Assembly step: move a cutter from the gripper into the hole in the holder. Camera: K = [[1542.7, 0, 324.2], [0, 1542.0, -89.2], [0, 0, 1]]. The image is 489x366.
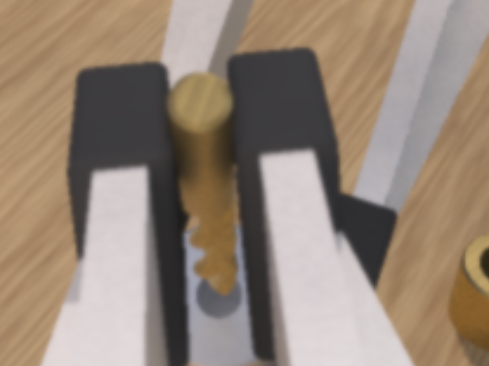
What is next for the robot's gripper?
It's lined up and straight, so guide it straight in.
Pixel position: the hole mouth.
[219, 294]
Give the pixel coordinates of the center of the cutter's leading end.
[216, 275]
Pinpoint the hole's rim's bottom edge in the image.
[218, 318]
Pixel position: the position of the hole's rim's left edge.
[195, 294]
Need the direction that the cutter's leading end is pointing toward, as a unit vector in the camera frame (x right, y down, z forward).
[-0.04, 0.45, 0.89]
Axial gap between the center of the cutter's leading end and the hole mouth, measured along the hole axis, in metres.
Can't tell exactly when looking along the axis: probably 0.003 to 0.024 m. A side view would settle it.
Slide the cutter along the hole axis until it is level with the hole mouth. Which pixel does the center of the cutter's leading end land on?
[218, 295]
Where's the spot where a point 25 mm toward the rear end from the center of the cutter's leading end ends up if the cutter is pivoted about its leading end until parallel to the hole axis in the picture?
[209, 220]
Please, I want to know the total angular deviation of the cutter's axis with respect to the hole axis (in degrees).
0
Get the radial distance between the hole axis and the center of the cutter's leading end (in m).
0.000
